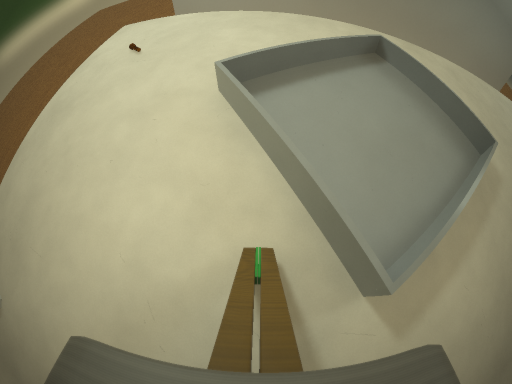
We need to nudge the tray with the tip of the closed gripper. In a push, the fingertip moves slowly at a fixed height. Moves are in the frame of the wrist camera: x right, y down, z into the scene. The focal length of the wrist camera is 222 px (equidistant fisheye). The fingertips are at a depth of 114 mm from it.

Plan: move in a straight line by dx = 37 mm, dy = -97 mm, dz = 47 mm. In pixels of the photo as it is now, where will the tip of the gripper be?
(305, 108)

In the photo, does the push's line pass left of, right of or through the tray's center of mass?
Left of it

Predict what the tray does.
It slides, and turns clockwise by about 15° (seen from above).

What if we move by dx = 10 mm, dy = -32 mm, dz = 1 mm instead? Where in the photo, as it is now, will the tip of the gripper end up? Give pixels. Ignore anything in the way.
(277, 189)

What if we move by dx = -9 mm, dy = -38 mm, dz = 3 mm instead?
(241, 179)
